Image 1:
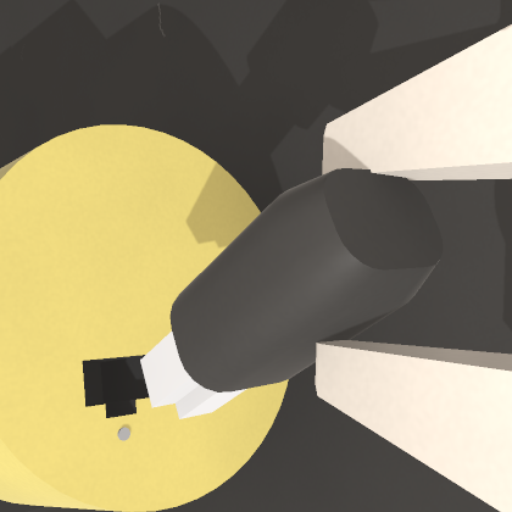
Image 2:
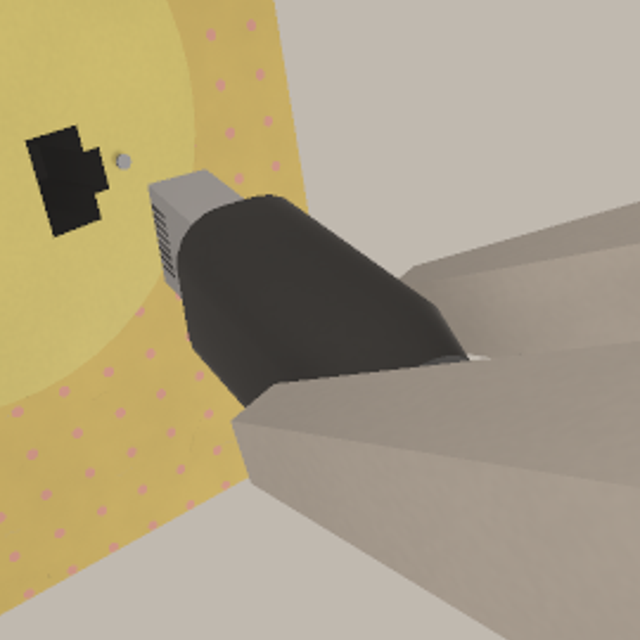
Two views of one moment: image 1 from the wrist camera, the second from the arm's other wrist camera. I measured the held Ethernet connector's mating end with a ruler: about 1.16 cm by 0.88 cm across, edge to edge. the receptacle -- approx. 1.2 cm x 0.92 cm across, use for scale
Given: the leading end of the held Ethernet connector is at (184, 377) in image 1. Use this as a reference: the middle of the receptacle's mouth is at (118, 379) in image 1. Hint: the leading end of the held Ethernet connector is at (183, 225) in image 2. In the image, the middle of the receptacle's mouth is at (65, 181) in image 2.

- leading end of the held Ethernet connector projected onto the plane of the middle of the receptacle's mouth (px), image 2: (79, 203)
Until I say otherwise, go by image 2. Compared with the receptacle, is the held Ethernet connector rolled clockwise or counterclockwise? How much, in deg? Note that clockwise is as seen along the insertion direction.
counterclockwise, 1 degree
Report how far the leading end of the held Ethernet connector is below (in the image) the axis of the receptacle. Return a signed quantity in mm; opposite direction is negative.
2
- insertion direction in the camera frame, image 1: [-0.76, 0.19, 0.63]
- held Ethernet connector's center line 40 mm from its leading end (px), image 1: (358, 240)
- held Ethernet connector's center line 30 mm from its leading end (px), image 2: (322, 351)
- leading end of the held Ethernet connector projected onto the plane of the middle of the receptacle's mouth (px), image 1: (101, 388)
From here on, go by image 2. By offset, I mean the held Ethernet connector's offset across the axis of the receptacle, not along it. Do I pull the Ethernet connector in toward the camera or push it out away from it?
Pull it in toward the camera, 2 mm.
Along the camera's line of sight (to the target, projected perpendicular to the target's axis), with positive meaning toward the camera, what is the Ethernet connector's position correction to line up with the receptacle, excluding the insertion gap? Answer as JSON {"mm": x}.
{"mm": 2}
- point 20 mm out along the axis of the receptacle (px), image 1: (197, 368)
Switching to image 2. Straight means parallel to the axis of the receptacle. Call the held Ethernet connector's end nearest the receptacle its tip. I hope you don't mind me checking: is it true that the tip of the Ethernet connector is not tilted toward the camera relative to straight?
Yes
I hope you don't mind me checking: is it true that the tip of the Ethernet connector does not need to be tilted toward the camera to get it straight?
No
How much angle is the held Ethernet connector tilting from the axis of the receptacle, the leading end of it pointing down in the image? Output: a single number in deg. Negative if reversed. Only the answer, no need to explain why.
-16
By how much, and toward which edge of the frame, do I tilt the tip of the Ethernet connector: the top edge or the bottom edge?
16° toward the bottom edge
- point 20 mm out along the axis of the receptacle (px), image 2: (164, 199)
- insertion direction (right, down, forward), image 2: [-0.73, -0.22, 0.64]
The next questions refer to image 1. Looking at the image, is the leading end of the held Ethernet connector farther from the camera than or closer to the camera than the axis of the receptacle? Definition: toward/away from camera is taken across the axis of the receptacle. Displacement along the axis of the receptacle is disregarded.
closer
